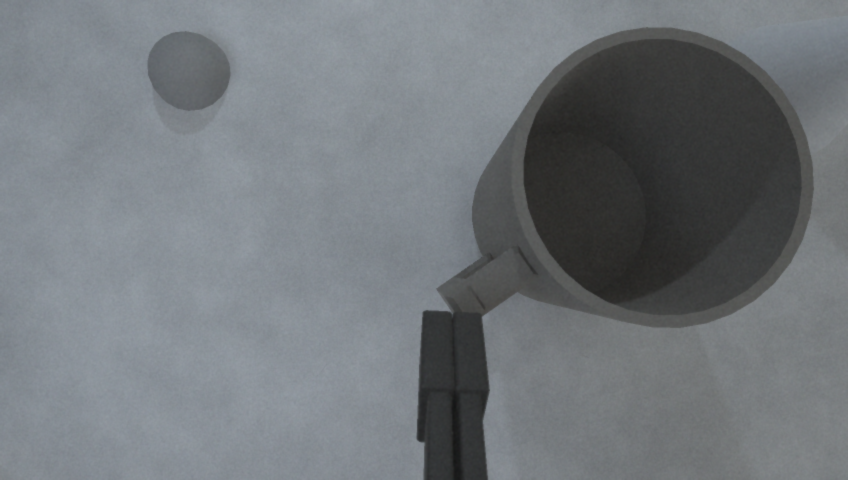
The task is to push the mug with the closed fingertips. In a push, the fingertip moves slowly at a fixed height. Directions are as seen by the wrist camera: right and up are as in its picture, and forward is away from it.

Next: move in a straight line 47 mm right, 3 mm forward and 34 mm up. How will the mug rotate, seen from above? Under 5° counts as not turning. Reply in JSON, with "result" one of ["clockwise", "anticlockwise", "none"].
{"result": "none"}

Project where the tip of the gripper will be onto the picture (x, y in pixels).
[606, 223]

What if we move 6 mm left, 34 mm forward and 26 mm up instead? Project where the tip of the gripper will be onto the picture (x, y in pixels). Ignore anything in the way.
[428, 249]

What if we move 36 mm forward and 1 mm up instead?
[443, 315]

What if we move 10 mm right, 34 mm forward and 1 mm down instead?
[470, 322]

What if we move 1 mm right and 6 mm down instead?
[451, 362]
